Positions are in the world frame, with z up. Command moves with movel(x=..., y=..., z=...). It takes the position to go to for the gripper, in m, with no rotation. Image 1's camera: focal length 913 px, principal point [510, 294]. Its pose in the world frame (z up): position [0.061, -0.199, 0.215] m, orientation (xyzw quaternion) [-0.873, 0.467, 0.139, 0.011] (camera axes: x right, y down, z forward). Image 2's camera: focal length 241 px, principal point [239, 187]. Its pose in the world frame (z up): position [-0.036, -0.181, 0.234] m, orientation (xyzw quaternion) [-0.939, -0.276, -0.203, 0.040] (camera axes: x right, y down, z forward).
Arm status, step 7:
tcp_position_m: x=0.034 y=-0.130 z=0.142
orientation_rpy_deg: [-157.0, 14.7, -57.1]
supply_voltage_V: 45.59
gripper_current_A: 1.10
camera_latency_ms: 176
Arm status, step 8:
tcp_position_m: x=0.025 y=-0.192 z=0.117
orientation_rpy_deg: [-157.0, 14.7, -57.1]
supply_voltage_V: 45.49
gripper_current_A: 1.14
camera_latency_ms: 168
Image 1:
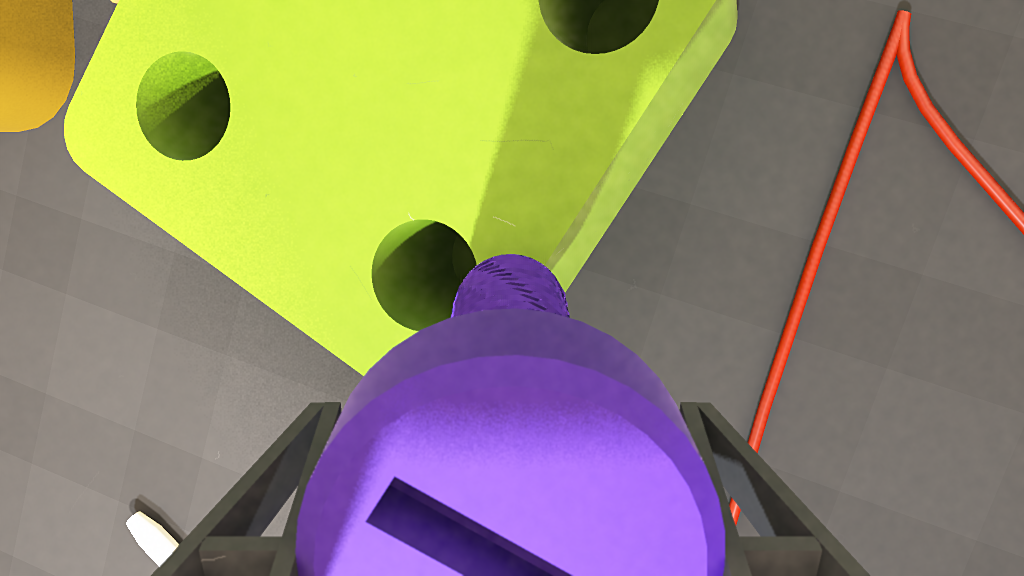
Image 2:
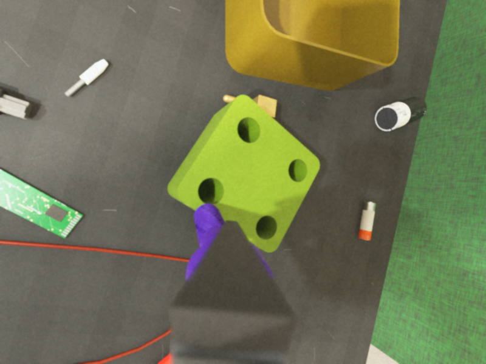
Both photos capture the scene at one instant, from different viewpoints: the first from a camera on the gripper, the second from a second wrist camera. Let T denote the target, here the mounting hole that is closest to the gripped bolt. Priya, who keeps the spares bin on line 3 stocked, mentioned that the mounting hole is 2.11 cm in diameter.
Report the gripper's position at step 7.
x=0.034 y=-0.130 z=0.142
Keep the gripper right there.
movel(x=0.025, y=-0.192, z=0.117)
